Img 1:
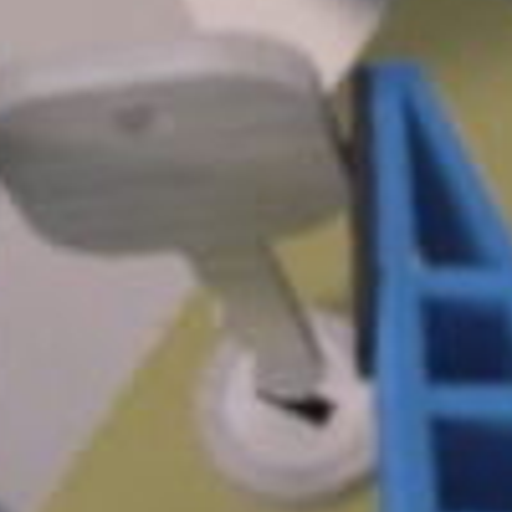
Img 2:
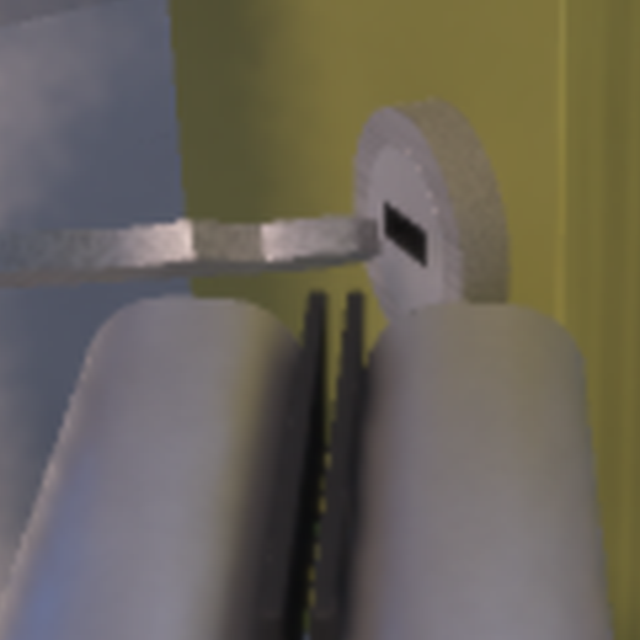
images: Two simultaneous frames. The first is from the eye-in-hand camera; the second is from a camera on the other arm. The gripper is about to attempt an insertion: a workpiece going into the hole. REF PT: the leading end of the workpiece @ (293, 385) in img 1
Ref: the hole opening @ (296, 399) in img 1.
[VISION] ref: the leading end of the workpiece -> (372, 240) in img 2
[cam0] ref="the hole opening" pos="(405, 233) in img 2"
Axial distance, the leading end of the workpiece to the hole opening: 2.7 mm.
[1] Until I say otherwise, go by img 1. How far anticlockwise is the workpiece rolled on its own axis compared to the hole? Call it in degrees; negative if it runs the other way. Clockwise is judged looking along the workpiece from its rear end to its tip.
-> 31

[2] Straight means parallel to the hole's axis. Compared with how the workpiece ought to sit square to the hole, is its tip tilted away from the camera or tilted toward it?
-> Away from the camera

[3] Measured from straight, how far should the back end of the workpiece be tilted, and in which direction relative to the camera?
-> 5°, away from the camera

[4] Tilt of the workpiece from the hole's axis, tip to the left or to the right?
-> right

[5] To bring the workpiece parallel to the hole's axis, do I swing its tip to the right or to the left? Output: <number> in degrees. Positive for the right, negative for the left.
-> -9
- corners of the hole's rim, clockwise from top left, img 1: (270, 369), (339, 404), (322, 431), (253, 395)
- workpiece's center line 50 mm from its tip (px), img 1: (149, 115)
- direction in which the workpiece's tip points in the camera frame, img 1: [0.22, 0.61, 0.76]
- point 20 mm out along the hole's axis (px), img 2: (148, 284)
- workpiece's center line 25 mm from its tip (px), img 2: (49, 256)
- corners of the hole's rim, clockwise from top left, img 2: (384, 199), (426, 231), (427, 269), (385, 236)
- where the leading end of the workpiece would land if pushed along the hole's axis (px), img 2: (405, 233)
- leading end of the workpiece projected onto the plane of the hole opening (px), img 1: (295, 399)

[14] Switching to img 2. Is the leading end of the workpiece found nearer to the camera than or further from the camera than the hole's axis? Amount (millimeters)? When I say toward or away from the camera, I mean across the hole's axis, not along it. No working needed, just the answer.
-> 0.0 mm

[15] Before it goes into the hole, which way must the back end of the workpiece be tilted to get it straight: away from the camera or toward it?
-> The back end must be tilted 7° away from the camera.

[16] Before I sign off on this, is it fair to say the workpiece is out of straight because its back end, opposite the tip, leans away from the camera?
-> No

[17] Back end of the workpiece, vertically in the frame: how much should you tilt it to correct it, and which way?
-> 7°, down

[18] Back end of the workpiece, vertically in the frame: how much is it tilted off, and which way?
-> 7°, up
